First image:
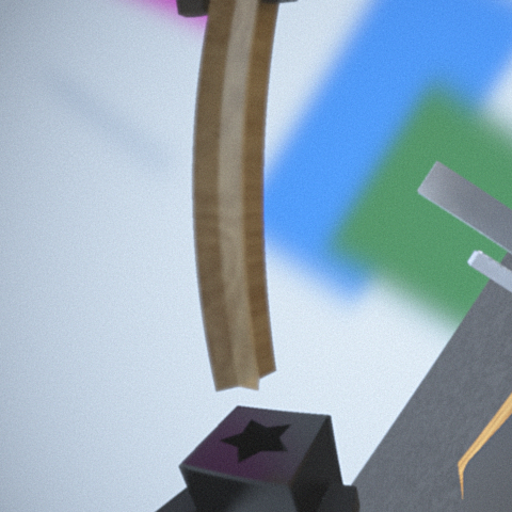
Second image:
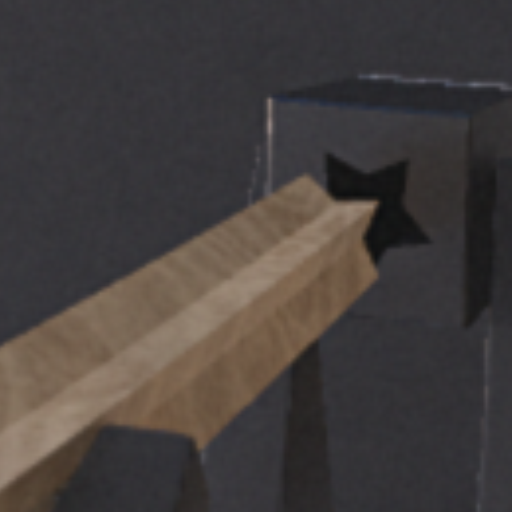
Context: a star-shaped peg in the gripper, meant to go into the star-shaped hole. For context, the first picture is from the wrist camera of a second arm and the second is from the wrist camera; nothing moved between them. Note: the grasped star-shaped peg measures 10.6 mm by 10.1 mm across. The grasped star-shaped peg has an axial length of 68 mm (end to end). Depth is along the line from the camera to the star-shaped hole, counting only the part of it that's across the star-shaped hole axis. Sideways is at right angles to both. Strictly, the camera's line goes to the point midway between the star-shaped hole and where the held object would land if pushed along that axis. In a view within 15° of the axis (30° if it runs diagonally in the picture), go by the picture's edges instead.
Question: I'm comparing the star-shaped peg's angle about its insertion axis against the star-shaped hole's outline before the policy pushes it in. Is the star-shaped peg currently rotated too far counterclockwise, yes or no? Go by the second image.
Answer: No.
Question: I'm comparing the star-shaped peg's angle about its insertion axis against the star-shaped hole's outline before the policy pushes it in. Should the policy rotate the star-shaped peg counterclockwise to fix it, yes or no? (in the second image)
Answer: Yes.
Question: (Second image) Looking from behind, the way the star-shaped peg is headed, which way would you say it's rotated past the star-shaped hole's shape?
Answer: Clockwise.
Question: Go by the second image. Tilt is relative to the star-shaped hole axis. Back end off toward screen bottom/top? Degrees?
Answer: Toward screen bottom, 3°
